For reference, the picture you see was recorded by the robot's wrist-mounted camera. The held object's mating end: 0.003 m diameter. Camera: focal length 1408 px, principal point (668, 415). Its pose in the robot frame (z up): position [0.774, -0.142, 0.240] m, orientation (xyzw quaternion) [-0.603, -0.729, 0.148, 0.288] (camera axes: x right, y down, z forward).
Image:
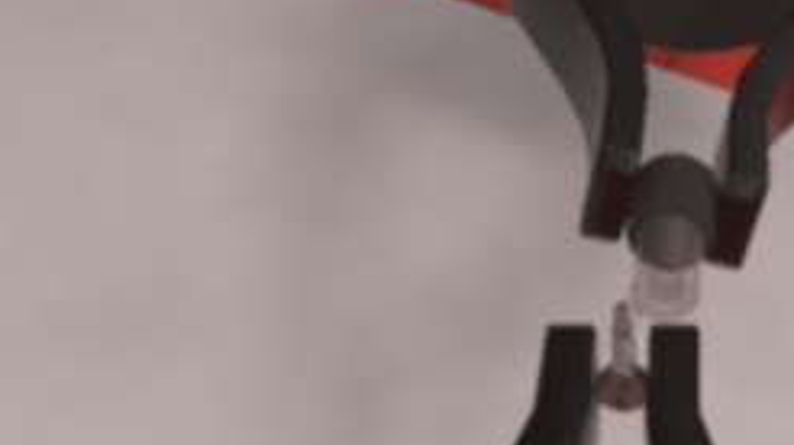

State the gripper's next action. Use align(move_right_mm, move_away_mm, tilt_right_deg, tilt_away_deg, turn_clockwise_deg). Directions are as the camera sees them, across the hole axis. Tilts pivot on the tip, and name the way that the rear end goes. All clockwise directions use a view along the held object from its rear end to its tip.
align(4.3, -0.6, -3, 4, 0)
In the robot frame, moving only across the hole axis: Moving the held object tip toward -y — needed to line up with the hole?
no
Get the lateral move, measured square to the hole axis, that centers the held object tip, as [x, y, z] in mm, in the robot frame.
[-0.2, 4.1, 1.2]
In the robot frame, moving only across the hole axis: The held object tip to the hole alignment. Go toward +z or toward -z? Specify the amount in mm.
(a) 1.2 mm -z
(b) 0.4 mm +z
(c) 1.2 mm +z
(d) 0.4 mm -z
c
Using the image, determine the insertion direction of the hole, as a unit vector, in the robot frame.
[-0.98, 0.00, -0.20]
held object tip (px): (625, 309)
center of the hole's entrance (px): (664, 294)
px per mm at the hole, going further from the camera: 6.8
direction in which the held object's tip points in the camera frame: [-0.01, -0.63, 0.78]
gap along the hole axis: 2.9 mm
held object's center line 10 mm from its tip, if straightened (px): (618, 365)
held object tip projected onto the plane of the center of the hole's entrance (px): (627, 294)
